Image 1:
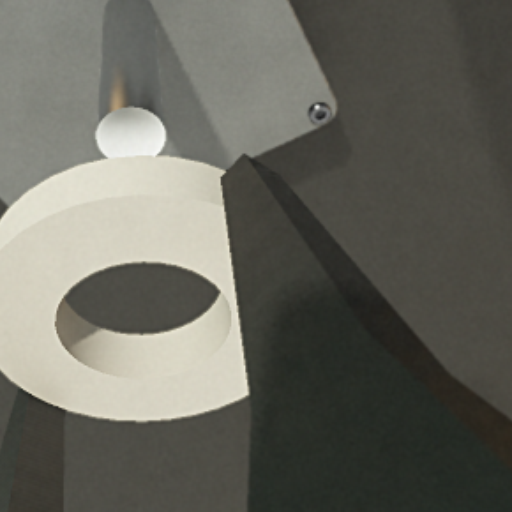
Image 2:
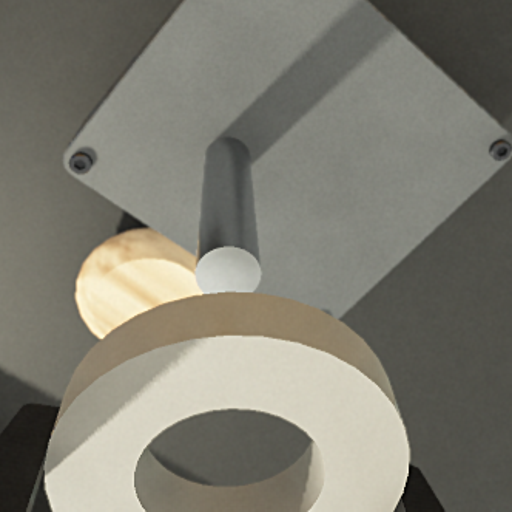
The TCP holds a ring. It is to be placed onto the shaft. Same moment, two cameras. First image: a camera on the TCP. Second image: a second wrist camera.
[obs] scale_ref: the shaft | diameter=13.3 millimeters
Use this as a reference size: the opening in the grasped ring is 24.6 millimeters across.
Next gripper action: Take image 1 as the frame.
It's lined up and straight, so slide it straight on.
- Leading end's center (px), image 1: [141, 281]
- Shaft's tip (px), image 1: [130, 136]
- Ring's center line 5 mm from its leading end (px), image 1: [142, 307]
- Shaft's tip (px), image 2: [228, 274]
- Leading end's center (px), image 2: [230, 426]
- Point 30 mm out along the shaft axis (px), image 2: [228, 391]
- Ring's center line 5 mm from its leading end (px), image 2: [230, 457]
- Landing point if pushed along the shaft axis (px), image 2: [229, 268]
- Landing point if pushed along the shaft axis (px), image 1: [137, 139]

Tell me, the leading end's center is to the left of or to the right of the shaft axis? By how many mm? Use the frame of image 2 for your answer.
Right, 0.2 mm
